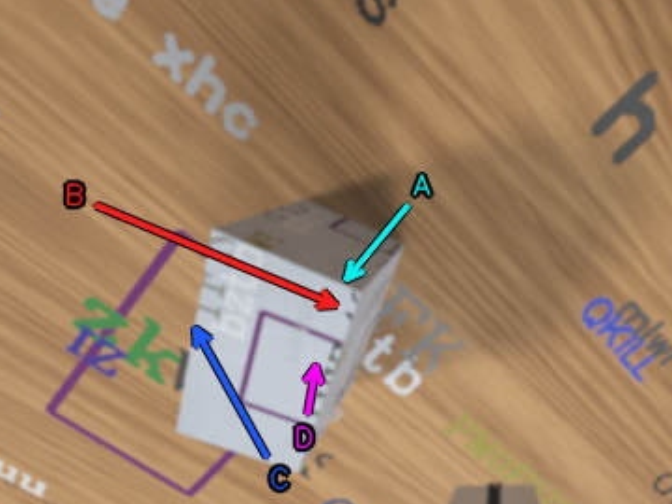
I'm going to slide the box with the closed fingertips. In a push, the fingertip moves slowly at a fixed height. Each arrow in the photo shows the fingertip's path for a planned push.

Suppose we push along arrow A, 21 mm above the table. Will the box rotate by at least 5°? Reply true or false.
false
